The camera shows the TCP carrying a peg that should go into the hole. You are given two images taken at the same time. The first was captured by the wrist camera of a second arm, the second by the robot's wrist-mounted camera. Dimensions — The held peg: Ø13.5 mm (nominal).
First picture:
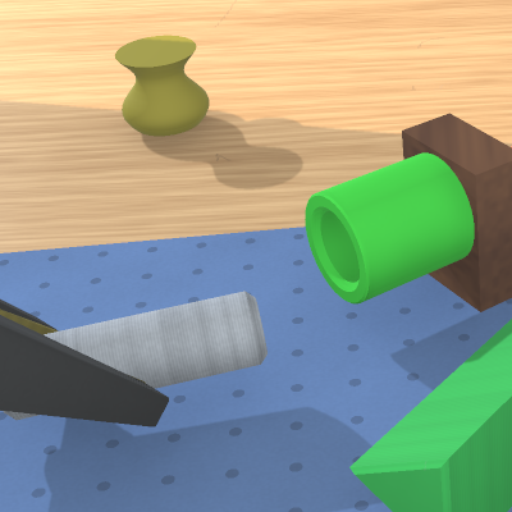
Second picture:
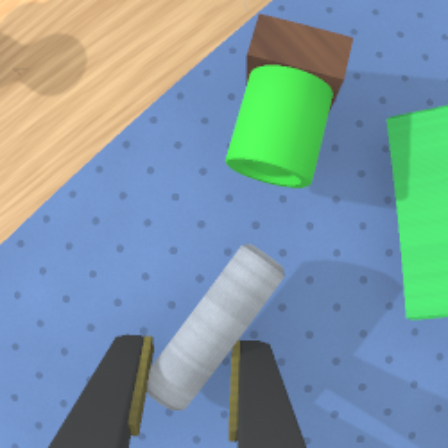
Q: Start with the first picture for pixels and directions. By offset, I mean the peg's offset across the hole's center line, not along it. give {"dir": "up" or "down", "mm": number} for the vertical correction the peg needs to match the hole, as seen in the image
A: {"dir": "up", "mm": 7.8}
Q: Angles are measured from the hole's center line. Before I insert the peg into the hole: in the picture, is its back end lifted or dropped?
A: Lifted
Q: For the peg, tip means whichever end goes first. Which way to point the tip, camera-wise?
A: Away from the camera.
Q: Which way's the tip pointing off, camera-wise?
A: Toward the camera.
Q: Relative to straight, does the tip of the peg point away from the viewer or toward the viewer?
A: toward
